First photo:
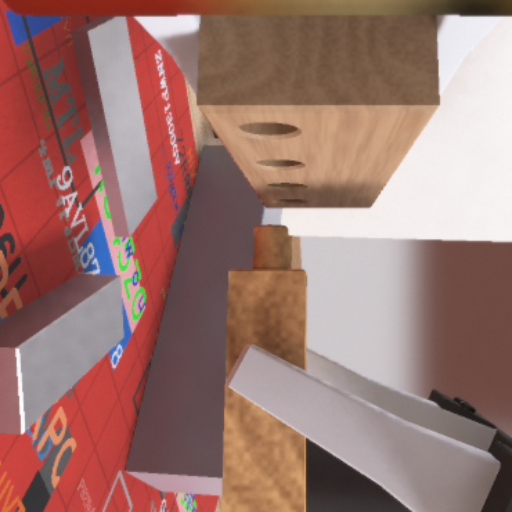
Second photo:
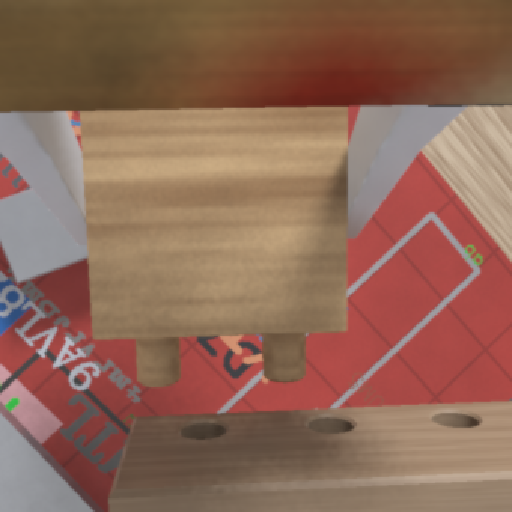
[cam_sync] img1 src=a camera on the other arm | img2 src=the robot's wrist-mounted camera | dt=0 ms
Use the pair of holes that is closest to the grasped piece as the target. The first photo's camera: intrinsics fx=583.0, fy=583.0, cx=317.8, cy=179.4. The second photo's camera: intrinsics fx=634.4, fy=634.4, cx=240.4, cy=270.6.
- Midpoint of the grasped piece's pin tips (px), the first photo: [274, 230]
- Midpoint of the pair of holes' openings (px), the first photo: [288, 194]
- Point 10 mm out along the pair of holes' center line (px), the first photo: [288, 234]
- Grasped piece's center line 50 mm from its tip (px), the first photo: [271, 431]
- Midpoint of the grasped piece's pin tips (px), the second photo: [221, 378]
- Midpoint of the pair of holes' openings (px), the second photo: [267, 425]
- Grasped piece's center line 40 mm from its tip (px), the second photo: [216, 172]
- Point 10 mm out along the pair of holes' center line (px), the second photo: [266, 375]
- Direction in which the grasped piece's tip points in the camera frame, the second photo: [0.02, 0.99, 0.15]
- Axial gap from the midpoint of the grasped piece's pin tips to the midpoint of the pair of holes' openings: 8 mm
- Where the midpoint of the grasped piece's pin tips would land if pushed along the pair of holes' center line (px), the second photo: [223, 419]
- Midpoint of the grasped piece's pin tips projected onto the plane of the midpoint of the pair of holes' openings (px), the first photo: [274, 199]
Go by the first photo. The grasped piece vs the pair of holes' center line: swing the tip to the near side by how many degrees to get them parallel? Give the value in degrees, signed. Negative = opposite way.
0
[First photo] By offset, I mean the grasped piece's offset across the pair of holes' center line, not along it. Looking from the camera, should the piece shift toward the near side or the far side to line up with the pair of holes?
Near side
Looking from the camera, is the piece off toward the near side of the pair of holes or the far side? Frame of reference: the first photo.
Far side
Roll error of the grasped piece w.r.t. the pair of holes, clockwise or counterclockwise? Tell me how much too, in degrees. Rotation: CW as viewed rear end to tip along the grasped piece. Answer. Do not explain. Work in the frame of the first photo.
Clockwise, 1 degree
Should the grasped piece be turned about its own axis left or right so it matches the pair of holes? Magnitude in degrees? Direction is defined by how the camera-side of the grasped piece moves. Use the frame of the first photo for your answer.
Left, 1 degree
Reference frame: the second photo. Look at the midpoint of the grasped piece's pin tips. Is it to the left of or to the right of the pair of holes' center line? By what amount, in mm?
Left, 9 mm
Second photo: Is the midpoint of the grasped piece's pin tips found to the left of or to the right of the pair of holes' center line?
Left
